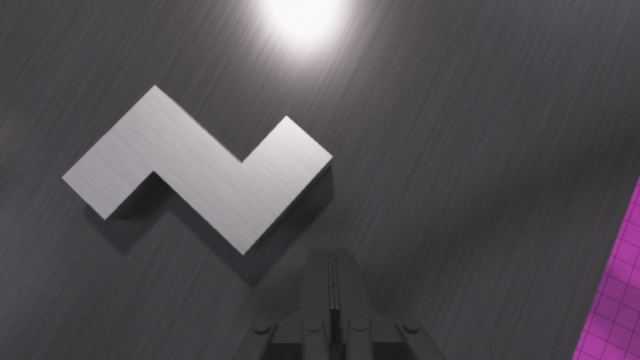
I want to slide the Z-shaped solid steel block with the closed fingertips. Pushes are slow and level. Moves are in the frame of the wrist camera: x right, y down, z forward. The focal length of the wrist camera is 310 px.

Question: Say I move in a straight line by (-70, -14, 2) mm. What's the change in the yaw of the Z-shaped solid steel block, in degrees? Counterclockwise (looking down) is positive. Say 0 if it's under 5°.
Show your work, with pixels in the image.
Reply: The push goes from (331, 270) to (172, 237).
In the image, it goes mostly left.
The center of mass is at (204, 170).
The push's line passes below the center of mass.
Pushing left, below the center of mass, turns it clockwise.
Answer: -38
